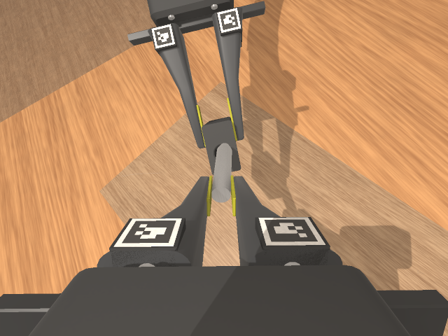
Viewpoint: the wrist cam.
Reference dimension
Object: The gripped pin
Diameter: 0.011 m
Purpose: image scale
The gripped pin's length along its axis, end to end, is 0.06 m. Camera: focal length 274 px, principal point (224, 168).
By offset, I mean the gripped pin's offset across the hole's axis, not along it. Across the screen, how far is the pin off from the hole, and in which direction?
1.8 mm to the right

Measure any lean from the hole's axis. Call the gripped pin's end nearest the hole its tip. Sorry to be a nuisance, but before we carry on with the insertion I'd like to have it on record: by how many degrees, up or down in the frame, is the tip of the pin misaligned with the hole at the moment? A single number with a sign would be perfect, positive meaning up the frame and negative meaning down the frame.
+19°

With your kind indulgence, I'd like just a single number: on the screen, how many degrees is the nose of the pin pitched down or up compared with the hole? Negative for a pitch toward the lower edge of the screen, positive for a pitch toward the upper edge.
+19°

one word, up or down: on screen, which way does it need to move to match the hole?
down

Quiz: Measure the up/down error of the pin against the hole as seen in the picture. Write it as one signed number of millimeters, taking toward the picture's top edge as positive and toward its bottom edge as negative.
+6.1 mm
